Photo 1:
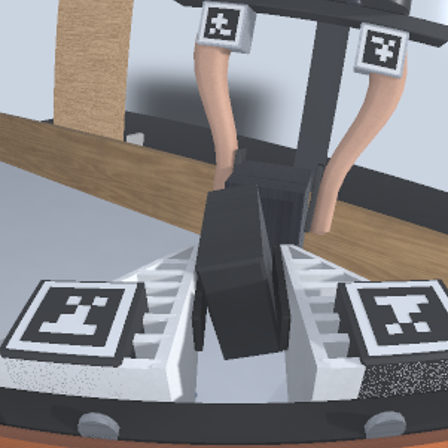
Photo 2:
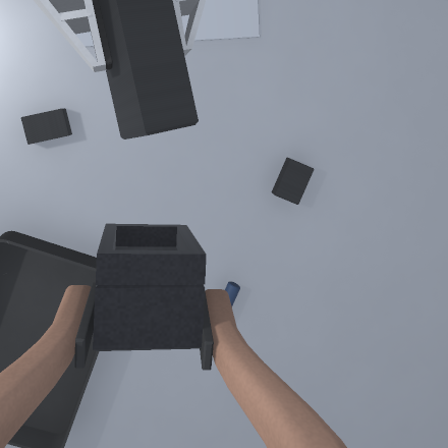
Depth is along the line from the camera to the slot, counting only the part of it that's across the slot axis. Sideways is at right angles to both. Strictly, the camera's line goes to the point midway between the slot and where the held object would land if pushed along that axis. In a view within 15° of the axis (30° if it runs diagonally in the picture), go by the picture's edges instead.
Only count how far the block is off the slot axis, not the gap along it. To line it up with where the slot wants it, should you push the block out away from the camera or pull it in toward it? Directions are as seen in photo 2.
Push out
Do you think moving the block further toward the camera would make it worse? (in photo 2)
Yes
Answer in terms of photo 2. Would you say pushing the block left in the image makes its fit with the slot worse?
No
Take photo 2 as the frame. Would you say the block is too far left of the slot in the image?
No
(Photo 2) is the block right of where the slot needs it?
yes
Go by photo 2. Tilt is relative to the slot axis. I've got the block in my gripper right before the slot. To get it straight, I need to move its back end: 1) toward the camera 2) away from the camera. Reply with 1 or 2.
2
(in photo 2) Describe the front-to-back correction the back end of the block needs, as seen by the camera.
Leaning away from the camera
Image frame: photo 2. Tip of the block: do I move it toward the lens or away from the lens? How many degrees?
Toward the lens, 1.7°
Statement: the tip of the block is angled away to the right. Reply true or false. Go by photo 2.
true
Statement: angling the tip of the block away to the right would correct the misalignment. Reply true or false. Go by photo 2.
false
